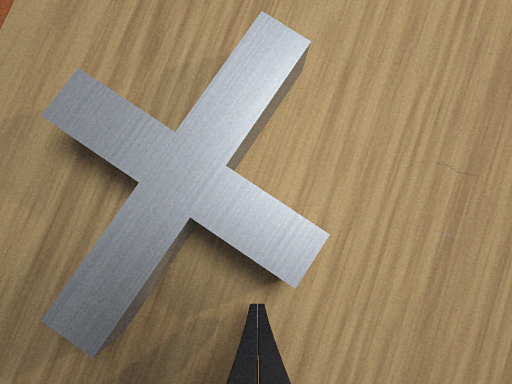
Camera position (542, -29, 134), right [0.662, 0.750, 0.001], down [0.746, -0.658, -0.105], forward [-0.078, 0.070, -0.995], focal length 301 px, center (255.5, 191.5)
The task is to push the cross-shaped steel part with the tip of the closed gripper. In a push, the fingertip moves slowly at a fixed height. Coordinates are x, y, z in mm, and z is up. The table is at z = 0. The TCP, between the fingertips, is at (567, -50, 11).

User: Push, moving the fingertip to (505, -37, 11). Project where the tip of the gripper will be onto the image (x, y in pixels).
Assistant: (182, 170)

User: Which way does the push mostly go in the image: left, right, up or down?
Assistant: up

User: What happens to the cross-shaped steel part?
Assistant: It slides along with almost no turn.

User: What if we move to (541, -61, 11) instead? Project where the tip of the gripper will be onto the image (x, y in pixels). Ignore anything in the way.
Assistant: (195, 275)

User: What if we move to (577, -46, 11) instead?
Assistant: (282, 318)
